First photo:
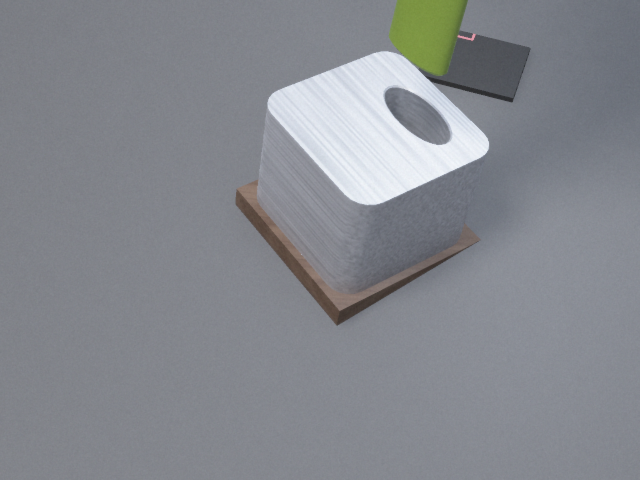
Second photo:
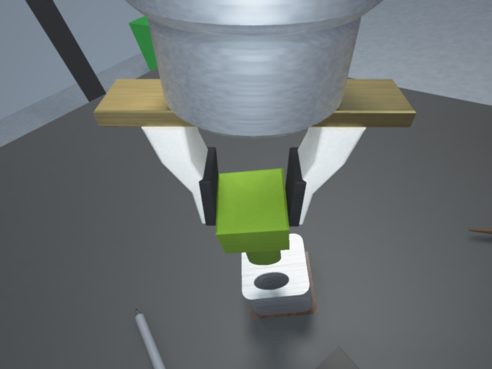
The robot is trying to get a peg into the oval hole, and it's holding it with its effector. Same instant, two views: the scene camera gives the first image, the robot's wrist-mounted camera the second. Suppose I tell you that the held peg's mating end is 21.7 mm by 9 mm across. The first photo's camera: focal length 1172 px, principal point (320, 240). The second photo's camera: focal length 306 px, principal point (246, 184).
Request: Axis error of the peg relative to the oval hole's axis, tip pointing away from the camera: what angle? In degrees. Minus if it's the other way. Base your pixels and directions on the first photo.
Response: -10

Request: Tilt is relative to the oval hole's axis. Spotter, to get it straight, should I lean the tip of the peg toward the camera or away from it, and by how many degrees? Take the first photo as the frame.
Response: Away from the camera, 10°

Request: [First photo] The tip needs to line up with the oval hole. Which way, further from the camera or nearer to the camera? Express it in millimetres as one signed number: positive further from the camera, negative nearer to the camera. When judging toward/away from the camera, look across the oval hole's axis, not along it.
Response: 4.1

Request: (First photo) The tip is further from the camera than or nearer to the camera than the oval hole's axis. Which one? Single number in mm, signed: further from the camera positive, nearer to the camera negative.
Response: -4.1

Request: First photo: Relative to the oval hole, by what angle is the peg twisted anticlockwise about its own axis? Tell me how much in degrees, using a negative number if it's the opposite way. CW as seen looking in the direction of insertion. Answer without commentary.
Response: -1
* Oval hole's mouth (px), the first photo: (417, 114)
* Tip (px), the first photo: (416, 56)
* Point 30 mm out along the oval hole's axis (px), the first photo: (439, 27)
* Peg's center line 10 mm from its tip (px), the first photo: (425, 22)
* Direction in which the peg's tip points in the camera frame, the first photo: [-0.17, 0.76, 0.63]
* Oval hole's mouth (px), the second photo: (271, 280)
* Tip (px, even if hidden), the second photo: (264, 259)
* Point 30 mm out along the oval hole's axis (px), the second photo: (263, 262)
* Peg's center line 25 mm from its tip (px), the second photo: (261, 245)
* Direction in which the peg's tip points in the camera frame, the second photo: [0.13, 0.52, 0.84]
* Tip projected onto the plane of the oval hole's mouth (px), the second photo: (270, 273)
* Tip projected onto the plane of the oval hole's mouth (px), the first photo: (401, 121)
